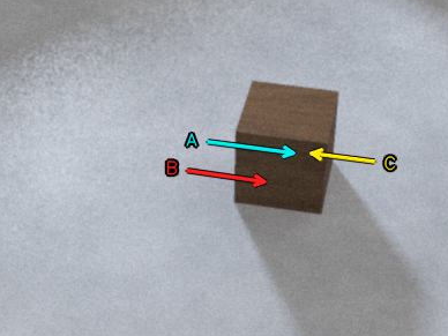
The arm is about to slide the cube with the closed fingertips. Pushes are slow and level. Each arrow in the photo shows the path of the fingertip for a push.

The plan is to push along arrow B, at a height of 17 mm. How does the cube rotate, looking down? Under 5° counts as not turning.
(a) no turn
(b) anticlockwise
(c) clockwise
b
